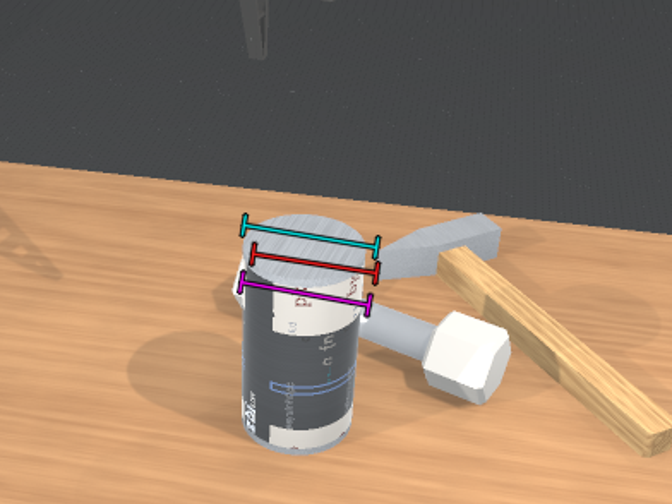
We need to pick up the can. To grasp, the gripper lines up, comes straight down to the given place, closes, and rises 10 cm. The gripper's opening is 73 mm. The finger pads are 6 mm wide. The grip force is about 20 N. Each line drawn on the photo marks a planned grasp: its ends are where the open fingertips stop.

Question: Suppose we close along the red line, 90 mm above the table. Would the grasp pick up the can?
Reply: No
